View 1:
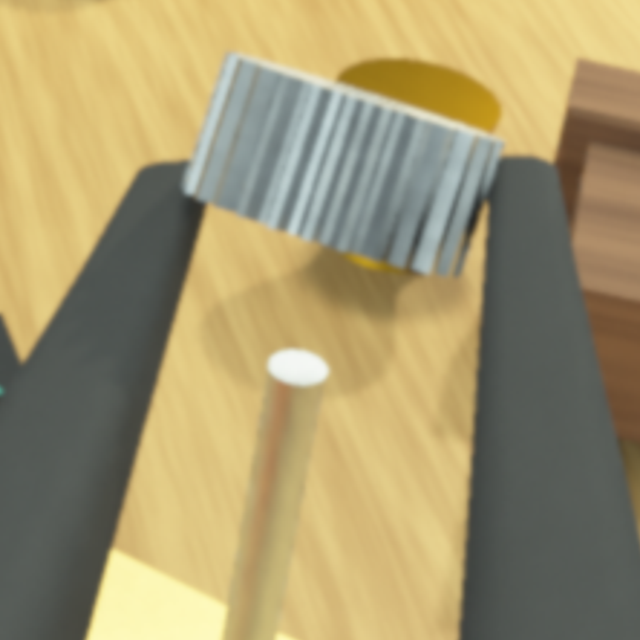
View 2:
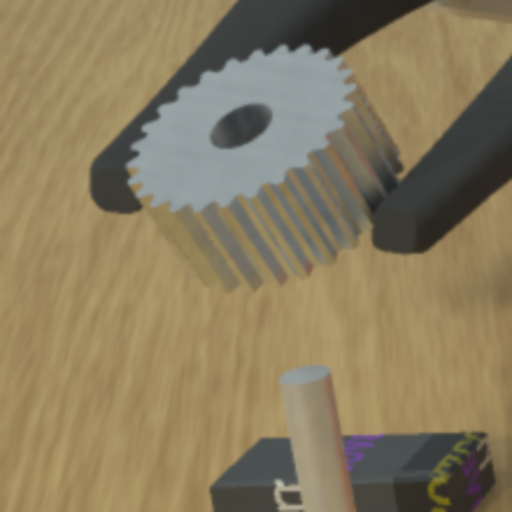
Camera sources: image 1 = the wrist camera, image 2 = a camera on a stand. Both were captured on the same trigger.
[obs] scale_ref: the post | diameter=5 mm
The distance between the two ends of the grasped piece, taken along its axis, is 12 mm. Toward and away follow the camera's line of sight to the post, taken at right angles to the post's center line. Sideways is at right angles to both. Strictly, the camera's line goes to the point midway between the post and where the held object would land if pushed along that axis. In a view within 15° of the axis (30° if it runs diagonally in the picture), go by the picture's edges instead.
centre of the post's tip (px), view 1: [297, 367]
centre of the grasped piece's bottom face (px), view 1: [323, 231]
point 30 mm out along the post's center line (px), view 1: [353, 61]
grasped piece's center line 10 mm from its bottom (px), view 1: [361, 114]
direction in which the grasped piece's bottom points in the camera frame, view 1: [-0.31, 0.95, -0.01]
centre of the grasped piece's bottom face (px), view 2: [293, 206]
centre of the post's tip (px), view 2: [304, 374]
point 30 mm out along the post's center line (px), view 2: [253, 93]
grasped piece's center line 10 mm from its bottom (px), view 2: [248, 137]
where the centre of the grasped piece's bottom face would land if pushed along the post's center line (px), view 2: [320, 357]
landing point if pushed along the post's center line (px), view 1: [293, 398]

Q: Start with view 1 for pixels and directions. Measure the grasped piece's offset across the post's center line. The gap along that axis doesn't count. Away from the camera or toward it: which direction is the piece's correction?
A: Away from the camera.

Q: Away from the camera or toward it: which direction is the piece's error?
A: Toward the camera.

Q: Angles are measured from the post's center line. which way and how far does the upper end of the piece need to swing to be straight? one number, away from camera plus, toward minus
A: -26°

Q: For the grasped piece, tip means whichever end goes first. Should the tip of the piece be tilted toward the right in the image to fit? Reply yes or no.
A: yes
